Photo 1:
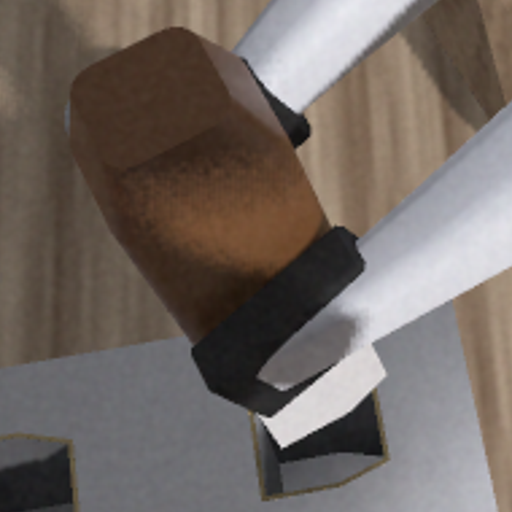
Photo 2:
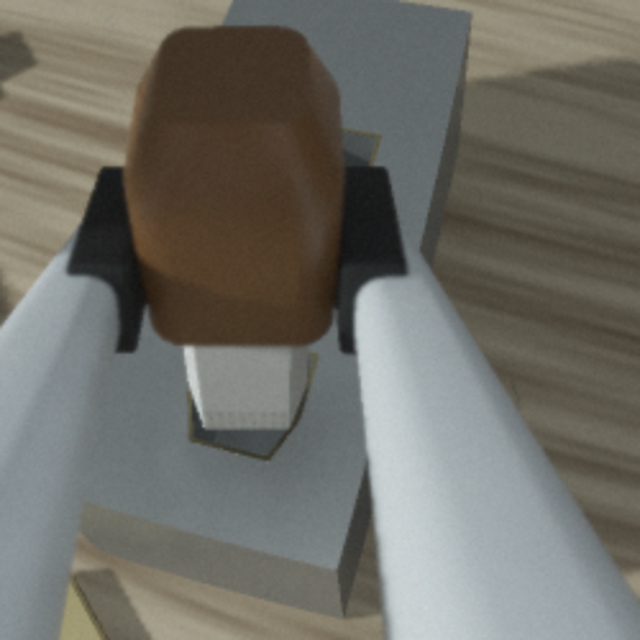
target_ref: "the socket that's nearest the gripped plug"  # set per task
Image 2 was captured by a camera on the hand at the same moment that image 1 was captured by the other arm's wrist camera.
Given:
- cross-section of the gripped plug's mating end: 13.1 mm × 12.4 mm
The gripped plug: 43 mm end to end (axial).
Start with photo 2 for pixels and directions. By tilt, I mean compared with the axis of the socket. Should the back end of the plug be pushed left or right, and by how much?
Left, 6.1°

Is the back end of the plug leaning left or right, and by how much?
Right, 6.1°

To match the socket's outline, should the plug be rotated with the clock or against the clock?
with

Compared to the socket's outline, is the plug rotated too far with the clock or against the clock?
against

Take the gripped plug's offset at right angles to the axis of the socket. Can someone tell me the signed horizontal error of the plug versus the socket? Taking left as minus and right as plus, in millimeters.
+0.8 mm

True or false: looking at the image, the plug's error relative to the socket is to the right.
True

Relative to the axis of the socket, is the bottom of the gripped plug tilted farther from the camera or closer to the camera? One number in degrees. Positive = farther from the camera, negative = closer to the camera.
-5.5

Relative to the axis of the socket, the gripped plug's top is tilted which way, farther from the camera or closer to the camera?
farther

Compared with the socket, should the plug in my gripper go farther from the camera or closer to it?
It should go farther from the camera.

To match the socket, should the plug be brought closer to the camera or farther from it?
Farther

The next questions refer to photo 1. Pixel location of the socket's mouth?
[318, 434]

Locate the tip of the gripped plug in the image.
[315, 374]

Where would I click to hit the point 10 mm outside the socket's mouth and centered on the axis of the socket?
[304, 390]

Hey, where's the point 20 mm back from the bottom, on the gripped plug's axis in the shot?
[251, 266]

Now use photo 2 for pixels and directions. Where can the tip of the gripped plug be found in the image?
[248, 376]

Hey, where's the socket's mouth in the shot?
[246, 395]

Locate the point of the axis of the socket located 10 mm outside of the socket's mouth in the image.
[236, 360]

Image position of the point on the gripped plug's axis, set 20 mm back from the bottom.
[242, 264]

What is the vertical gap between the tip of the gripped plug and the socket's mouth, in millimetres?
9.9

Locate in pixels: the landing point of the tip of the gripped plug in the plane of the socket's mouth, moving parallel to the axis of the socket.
[257, 409]

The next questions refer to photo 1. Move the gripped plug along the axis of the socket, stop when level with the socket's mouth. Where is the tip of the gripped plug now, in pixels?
[328, 418]

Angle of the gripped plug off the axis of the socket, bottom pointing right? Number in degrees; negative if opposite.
7.5

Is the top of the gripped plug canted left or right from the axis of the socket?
left

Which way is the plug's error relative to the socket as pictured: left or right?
Right

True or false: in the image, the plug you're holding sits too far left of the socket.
False
